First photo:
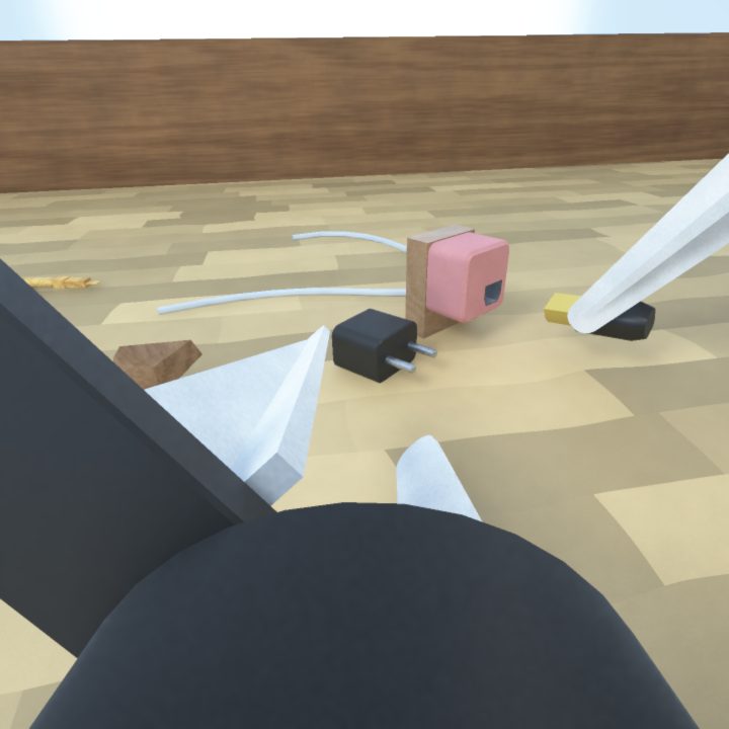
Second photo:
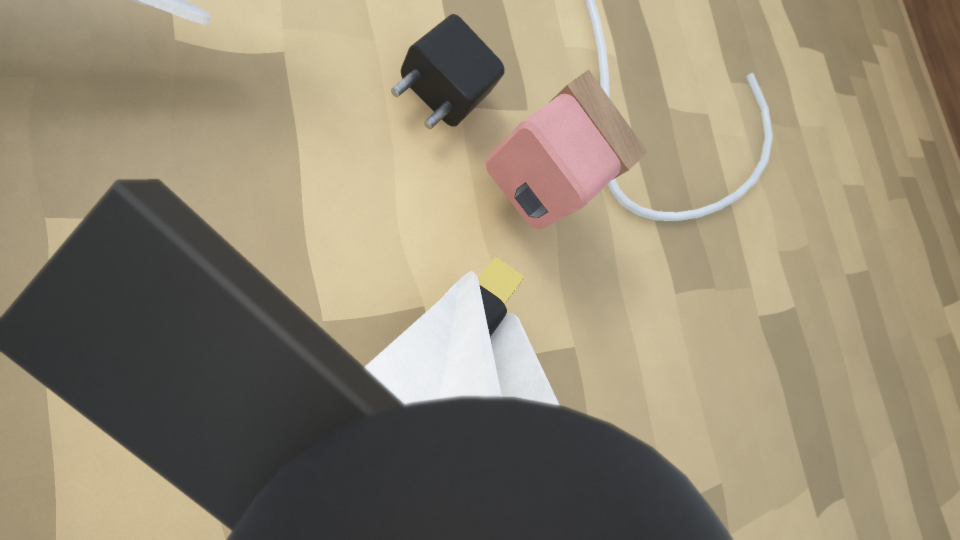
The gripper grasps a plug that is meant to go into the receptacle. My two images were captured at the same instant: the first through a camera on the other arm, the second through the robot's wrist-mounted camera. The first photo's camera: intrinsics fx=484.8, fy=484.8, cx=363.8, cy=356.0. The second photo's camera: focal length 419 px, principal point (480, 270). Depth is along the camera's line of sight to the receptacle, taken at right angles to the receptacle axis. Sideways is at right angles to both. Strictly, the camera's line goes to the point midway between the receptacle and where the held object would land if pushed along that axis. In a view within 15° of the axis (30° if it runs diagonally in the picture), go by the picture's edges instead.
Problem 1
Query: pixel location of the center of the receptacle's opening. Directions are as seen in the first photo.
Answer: (492, 293)

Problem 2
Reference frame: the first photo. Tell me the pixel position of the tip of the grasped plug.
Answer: (550, 308)

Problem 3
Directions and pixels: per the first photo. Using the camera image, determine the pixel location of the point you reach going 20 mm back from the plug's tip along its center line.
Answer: (587, 314)

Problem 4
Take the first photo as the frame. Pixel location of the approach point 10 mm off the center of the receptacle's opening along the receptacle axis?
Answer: (508, 298)

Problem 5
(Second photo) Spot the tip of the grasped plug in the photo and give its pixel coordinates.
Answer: (506, 272)

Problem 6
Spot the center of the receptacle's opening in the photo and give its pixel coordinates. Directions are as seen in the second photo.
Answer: (529, 202)

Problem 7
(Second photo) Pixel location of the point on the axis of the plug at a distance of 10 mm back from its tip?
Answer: (494, 289)

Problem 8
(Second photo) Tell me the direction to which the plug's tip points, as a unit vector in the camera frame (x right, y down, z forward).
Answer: [0.54, -0.65, 0.54]

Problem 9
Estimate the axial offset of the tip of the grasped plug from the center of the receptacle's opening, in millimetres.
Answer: 27 mm

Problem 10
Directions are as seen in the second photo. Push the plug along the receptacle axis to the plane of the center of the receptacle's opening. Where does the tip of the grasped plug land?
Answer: (544, 236)

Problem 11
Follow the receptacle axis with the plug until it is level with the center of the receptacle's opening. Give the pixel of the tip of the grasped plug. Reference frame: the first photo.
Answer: (508, 295)

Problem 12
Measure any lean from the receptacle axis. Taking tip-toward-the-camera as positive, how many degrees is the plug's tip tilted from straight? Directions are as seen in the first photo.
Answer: 2 degrees

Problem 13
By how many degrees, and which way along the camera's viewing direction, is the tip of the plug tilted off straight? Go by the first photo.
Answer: 2° toward the camera

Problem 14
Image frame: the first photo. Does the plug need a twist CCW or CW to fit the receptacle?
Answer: It needs a 21° twist CW.

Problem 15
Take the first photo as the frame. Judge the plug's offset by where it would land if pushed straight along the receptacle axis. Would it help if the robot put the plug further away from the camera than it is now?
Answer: No

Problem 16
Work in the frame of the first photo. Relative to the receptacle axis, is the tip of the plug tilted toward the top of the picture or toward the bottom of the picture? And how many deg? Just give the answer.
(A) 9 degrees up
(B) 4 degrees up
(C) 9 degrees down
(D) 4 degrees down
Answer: C

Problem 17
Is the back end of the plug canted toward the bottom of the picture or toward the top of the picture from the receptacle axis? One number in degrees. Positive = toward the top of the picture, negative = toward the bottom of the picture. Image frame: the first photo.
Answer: 9
